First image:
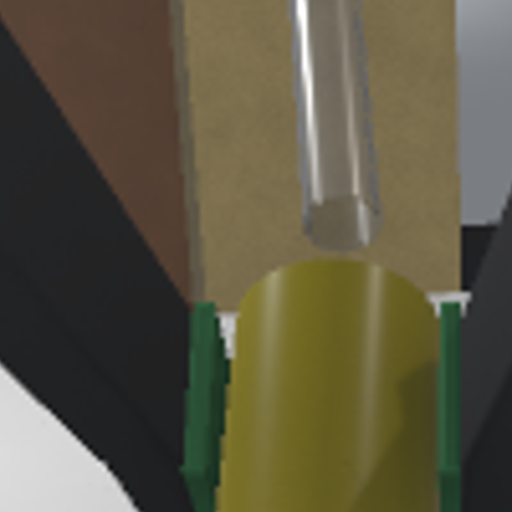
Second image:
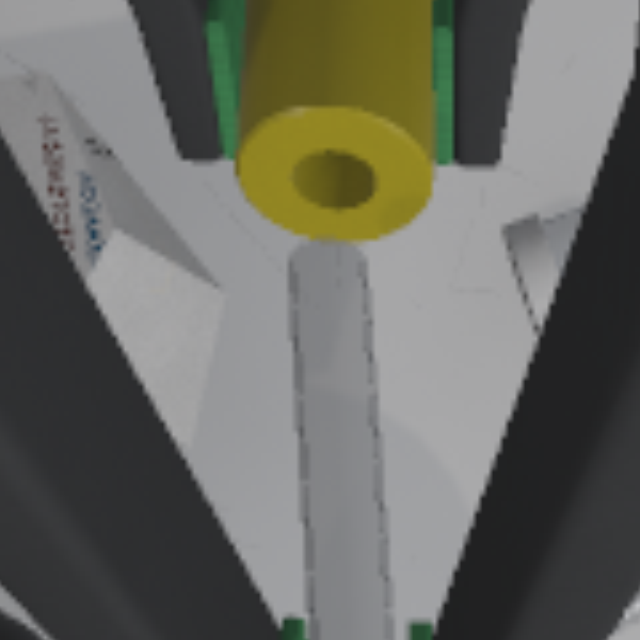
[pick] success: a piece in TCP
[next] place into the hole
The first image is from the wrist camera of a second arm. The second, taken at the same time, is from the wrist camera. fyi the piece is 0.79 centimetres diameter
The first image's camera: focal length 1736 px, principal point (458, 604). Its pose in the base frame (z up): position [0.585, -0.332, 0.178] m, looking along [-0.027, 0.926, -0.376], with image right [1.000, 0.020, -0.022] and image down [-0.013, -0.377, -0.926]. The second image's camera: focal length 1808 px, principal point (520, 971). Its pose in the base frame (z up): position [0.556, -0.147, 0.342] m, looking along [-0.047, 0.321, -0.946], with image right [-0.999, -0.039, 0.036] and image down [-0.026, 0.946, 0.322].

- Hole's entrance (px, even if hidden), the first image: (339, 329)
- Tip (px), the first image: (342, 224)
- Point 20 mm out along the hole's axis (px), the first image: (347, 186)
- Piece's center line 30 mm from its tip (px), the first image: (327, 30)
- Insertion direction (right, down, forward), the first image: [0.00, 0.84, -0.55]
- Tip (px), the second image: (327, 264)
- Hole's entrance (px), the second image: (334, 180)
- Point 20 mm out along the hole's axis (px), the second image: (326, 349)
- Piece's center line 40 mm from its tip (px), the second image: (351, 629)
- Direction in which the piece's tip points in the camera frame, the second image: [-0.09, -0.96, 0.27]
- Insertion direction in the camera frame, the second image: [0.01, -0.96, 0.27]
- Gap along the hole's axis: 11.9 mm
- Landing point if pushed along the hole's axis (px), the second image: (332, 163)
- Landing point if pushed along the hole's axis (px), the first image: (337, 311)
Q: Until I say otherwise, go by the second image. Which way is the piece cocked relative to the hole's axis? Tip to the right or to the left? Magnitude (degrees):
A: Left, 6°
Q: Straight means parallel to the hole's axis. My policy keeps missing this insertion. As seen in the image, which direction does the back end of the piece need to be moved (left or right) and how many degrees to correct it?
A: Left, 6 degrees
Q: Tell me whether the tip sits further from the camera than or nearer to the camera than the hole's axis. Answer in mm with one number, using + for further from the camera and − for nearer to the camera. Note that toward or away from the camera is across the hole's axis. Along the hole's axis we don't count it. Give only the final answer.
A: -2.4
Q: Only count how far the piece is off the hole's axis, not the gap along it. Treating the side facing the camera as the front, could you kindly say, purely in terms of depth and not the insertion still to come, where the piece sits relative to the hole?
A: In front of it
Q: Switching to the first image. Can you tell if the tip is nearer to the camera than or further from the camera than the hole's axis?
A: Nearer
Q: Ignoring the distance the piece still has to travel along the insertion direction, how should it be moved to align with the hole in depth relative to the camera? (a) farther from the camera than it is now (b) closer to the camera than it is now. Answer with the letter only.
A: a
